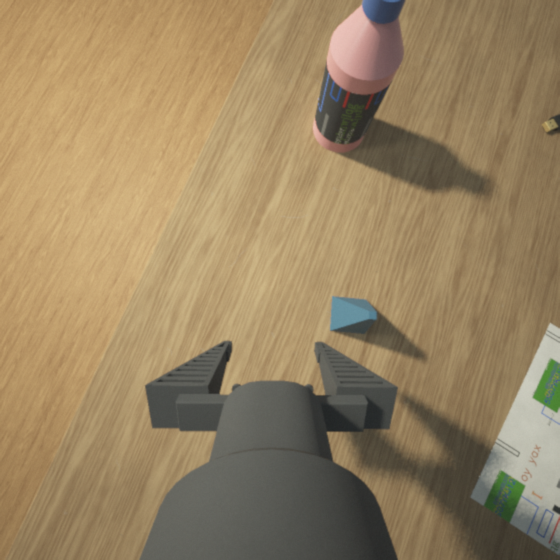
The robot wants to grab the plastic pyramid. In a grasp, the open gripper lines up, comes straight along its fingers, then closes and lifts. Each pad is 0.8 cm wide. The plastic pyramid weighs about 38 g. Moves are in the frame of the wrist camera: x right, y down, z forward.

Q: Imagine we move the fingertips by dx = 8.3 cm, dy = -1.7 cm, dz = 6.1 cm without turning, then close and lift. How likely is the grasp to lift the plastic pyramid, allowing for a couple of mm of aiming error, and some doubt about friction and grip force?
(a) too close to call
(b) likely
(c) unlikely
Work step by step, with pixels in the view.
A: Open fingertips: [328, 311] and [389, 312]
Their height above the table: 3.4 cm
Way in: clear.
The fingers overlap it by 2.9 cm from their tips.
Width at the pads: 2.3 cm
Once gripped, the pads press on it about 15° from head-on.
Weight: about 38 g
Center of mass: [354, 315]
The pads can hold that.
Answer: b

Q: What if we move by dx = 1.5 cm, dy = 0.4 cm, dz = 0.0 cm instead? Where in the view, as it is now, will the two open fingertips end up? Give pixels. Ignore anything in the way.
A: [252, 351] and [334, 352]

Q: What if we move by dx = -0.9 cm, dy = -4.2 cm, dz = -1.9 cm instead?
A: [214, 290] and [305, 292]

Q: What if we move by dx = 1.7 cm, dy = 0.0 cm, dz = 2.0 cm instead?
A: [257, 338] and [331, 339]

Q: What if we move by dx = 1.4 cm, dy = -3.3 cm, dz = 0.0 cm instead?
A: [251, 301] and [333, 302]
